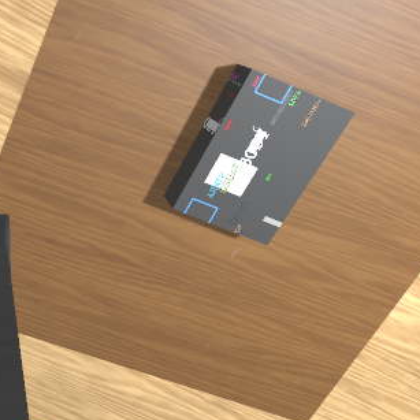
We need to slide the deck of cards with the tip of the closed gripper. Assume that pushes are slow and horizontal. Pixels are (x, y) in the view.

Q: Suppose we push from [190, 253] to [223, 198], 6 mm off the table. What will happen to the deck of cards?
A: It slides along with almost no turn.
